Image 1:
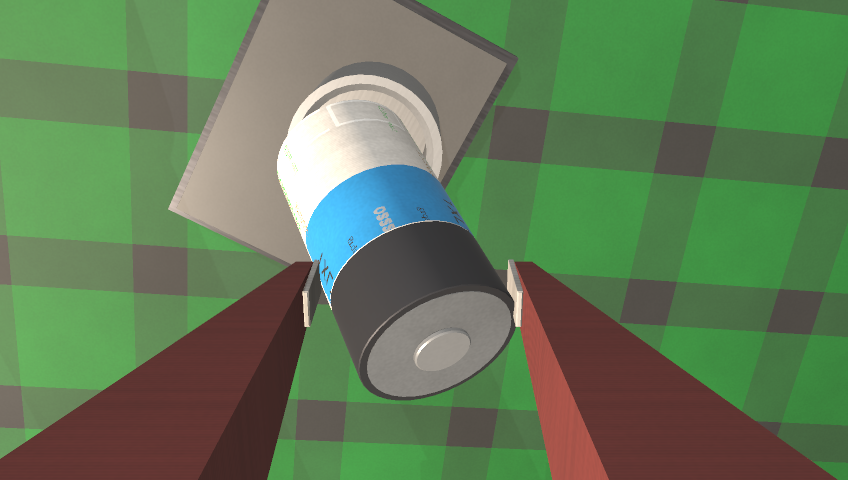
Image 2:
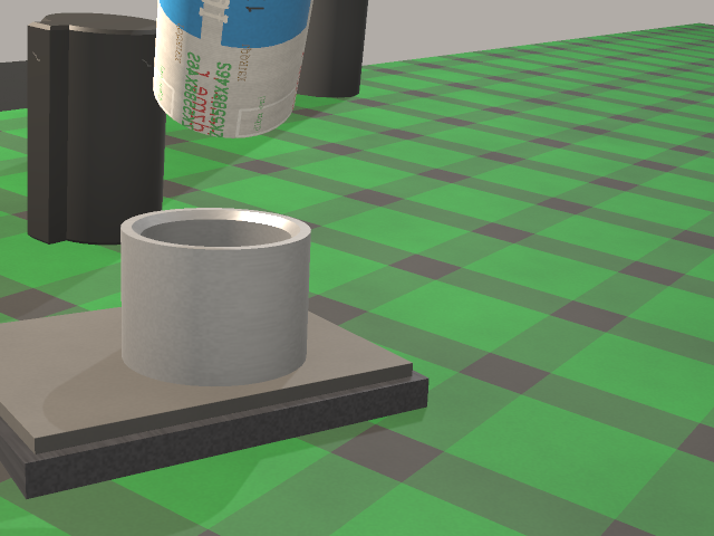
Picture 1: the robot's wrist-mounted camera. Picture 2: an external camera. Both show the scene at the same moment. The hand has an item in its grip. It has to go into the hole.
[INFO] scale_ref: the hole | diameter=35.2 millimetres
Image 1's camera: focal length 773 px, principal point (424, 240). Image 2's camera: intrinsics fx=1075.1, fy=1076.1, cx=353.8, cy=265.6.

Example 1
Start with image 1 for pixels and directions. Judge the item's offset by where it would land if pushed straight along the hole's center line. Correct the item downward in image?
Yes
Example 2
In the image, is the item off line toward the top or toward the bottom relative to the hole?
Toward the top
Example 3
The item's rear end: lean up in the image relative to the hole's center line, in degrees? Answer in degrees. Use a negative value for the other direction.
-24.3
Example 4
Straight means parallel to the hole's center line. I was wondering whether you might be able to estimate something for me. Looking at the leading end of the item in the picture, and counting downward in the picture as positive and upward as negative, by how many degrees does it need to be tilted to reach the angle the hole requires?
+24.3°
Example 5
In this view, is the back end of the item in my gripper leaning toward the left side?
No
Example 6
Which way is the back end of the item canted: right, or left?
It's canted right.
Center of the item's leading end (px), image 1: (343, 157)
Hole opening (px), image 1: (364, 153)
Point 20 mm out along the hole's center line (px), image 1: (358, 171)
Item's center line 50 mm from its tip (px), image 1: (419, 305)
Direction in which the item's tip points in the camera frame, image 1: [-0.37, -0.66, 0.65]
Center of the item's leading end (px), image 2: (224, 91)
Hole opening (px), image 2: (216, 227)
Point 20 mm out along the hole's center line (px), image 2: (218, 141)
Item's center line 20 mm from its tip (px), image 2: (233, 20)
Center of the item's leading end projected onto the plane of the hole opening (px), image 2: (222, 220)
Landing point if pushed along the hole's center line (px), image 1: (354, 131)
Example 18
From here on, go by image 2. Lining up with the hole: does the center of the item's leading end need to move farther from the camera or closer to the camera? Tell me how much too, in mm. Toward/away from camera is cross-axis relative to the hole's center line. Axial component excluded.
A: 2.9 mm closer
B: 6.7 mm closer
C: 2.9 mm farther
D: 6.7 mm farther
B
